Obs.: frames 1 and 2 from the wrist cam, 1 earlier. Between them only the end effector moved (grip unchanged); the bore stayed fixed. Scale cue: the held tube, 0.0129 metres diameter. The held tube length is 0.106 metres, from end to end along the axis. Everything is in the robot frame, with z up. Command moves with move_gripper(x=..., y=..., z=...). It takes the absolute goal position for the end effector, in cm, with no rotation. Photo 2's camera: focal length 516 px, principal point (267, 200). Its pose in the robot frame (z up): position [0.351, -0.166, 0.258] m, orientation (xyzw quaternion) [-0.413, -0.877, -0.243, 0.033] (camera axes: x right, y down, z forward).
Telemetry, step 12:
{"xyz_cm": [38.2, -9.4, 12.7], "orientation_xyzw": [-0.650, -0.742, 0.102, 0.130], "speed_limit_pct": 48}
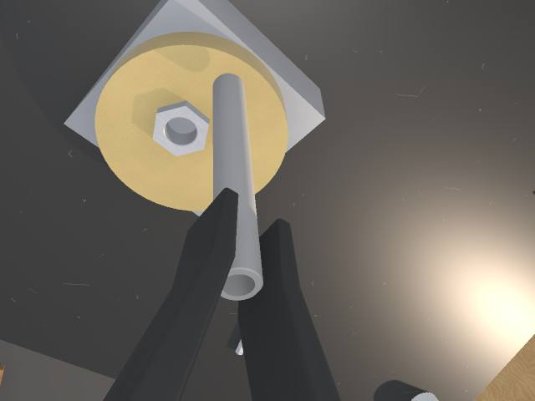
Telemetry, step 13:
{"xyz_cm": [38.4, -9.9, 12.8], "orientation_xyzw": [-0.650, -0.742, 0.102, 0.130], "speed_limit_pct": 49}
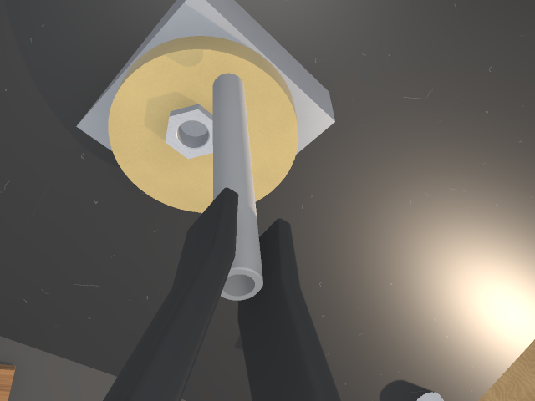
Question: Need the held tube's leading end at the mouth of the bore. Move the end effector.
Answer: move_gripper(x=41.1, y=-9.4, z=11.4)
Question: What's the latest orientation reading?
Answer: [-0.650, -0.742, 0.102, 0.130]
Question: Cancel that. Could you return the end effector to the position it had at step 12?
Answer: move_gripper(x=38.2, y=-9.4, z=12.7)
